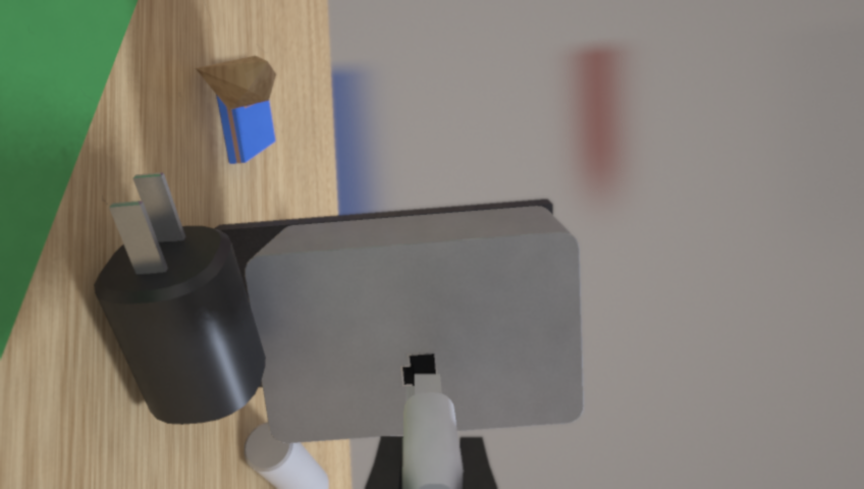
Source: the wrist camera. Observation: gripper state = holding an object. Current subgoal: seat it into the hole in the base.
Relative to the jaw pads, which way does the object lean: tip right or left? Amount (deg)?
2° left
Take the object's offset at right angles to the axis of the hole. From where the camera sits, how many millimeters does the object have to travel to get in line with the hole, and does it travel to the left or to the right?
1.1 mm, to the left
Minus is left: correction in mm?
-1.1 mm
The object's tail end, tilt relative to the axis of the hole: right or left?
Right
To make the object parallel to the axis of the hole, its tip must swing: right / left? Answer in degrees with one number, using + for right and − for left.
2
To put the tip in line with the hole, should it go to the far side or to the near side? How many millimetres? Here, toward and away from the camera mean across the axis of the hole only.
0.2 mm to the far side
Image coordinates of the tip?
[427, 394]
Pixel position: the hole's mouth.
[423, 374]
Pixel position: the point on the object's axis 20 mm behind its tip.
[429, 434]
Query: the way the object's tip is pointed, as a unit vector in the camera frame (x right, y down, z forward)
[-0.03, -0.23, 0.97]
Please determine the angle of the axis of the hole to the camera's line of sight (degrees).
25
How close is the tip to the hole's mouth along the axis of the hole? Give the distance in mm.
12.3 mm
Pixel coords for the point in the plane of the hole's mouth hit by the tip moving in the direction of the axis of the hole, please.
[427, 374]
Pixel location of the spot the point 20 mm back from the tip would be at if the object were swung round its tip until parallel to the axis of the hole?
[426, 434]
